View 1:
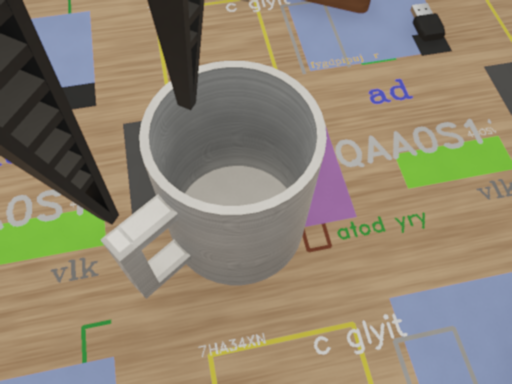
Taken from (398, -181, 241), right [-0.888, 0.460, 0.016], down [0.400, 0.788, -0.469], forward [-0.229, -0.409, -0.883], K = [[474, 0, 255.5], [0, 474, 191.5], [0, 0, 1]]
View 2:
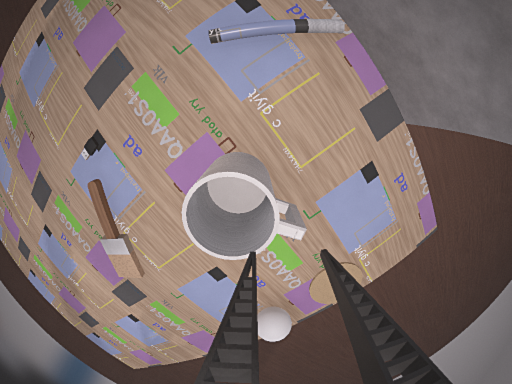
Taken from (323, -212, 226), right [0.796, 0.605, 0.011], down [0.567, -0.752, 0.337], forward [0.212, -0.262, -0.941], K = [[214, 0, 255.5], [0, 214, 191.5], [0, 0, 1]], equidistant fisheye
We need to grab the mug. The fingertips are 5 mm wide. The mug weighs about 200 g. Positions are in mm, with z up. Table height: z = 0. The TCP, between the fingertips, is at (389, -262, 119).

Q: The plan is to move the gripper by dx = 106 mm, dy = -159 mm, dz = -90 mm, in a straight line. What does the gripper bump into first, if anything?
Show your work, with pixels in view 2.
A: Path of the gripper's tip: (289, 253) to (261, 319)
Height above the table: 119 mm to 29 mm
After 195 mm, a finger hits the ball at (276, 318).
Answer: The ball

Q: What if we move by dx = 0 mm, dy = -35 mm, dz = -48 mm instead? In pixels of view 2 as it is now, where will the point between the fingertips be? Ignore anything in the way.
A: (254, 247)

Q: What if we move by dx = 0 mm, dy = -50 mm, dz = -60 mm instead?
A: (244, 250)

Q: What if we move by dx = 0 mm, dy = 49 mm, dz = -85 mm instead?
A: (308, 163)

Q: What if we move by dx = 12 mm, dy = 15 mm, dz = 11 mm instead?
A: (322, 257)

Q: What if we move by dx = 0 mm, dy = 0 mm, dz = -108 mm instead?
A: (273, 193)

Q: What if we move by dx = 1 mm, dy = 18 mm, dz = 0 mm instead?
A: (309, 234)

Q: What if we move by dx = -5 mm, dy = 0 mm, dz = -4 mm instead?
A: (281, 246)

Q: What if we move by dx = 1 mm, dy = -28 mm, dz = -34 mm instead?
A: (261, 252)
